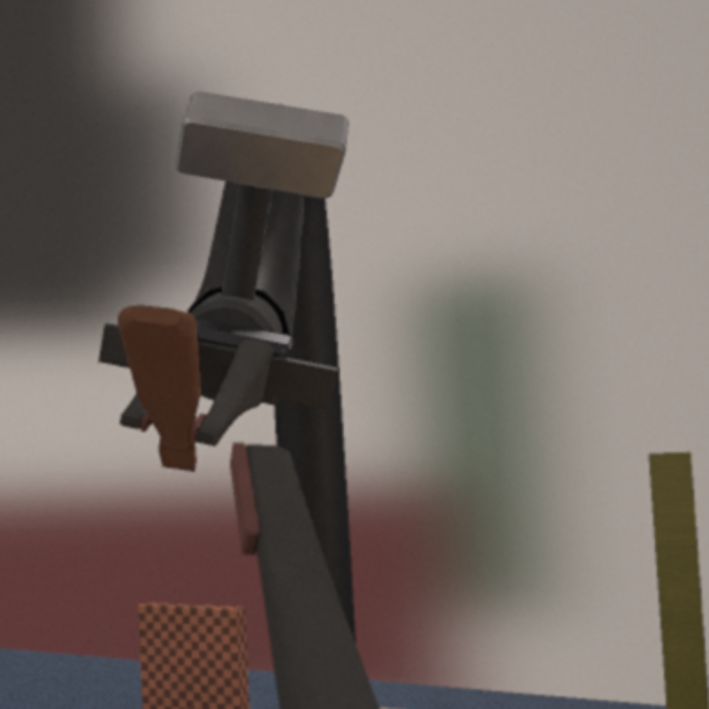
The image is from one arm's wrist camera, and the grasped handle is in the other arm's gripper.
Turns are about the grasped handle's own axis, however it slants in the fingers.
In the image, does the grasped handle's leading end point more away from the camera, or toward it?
toward
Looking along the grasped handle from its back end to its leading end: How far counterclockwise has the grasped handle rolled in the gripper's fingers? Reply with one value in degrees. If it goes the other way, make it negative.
-5
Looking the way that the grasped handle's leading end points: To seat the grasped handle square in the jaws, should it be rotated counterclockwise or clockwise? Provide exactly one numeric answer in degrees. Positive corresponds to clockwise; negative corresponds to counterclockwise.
-5
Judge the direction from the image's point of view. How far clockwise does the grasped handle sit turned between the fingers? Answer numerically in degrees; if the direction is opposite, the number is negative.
-5
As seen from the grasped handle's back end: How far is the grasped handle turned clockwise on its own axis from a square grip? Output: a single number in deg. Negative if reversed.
5
